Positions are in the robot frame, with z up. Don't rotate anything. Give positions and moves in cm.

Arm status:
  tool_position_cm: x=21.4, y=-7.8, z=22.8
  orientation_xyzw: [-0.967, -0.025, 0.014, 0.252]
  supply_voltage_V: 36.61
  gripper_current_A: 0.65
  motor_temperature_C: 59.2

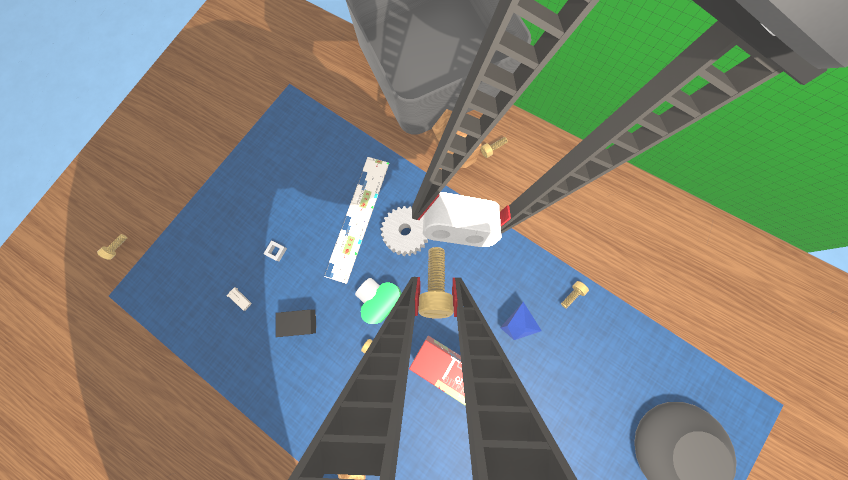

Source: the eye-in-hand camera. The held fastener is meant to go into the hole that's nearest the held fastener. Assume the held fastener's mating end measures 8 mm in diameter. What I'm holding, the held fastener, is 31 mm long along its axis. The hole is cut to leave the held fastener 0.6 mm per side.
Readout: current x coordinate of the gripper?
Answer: 21.4
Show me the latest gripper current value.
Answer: 0.65 A
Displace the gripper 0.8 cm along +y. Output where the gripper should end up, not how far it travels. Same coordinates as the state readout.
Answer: x=21.4, y=-7.0, z=22.8
